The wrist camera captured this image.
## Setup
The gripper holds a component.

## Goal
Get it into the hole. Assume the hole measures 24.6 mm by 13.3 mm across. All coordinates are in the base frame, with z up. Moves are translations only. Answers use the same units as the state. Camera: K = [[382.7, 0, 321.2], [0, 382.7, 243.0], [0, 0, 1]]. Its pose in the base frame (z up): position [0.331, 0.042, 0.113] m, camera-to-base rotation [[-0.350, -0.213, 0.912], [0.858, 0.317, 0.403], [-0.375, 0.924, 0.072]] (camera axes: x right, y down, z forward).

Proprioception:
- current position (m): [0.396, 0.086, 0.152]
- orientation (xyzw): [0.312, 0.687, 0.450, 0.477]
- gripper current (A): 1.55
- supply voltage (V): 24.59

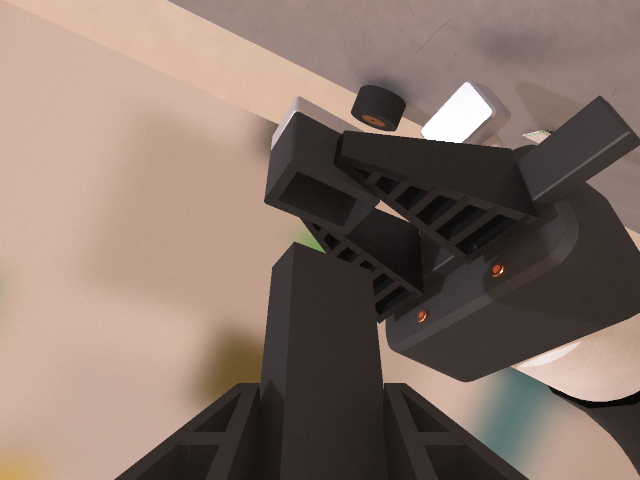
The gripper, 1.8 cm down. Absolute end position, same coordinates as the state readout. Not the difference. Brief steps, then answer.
Now at [0.396, 0.086, 0.152]
Move by [0.000, 0.000, -0.018]
x: 0.396 + 0.000 = 0.396
y: 0.086 + 0.000 = 0.086
z: 0.152 - 0.018 = 0.134
Final answer: [0.396, 0.086, 0.134]
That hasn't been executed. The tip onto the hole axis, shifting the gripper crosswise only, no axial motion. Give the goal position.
[0.396, 0.086, 0.152]
